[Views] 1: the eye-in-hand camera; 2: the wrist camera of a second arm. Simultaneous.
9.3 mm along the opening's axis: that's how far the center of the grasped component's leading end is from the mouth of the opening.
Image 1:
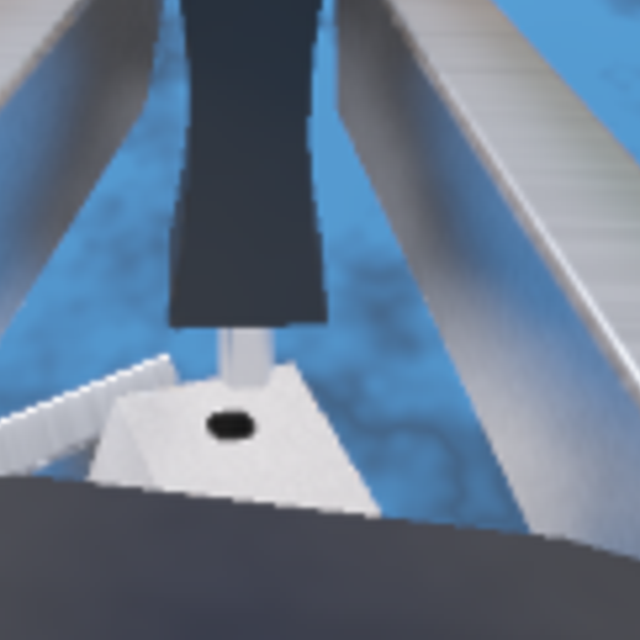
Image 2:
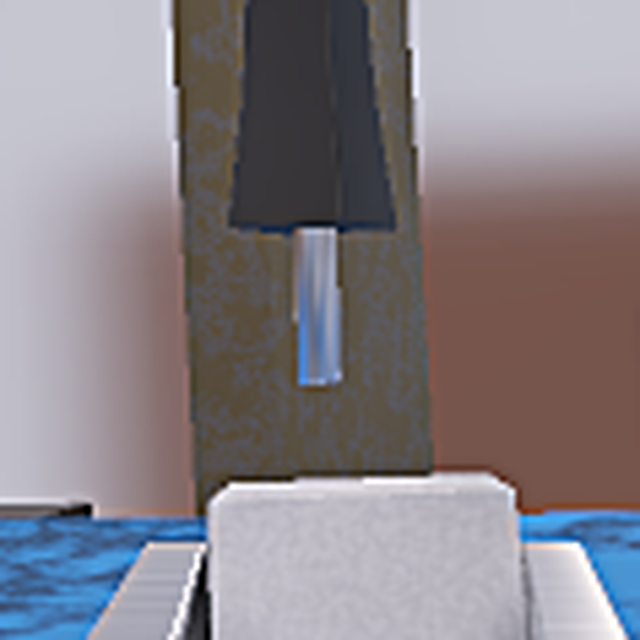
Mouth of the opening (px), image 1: (231, 425)
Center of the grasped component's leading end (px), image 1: (245, 377)
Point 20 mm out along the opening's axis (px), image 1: (292, 261)
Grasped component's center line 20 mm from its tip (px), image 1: (247, 220)
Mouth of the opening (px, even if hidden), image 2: (292, 502)
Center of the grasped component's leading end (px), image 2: (319, 383)
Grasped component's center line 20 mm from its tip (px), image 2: (312, 145)
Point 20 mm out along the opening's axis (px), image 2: (283, 275)
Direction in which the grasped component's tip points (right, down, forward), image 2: [0.04, 1.00, -0.09]
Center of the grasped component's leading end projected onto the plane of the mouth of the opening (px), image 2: (325, 493)
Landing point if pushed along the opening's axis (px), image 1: (217, 453)
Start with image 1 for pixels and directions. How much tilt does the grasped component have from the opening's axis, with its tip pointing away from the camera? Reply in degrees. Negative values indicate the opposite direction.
12.5
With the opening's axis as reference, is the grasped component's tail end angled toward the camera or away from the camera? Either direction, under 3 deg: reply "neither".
Toward
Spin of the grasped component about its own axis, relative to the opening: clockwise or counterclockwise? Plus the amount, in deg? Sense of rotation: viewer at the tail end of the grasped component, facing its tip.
Hard to tell from this view: somewhere between 30.0 deg clockwise and 1.0 deg clockwise. A closer look or another angle would help.
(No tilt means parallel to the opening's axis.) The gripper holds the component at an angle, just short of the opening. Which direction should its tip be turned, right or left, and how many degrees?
Left, 13.2 degrees
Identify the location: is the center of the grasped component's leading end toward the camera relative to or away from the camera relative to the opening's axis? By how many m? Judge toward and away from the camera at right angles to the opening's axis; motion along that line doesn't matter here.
0.004 m toward
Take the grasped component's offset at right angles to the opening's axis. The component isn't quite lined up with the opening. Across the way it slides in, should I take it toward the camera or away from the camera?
away
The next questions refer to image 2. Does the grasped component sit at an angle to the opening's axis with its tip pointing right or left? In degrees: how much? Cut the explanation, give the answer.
0.8 deg left
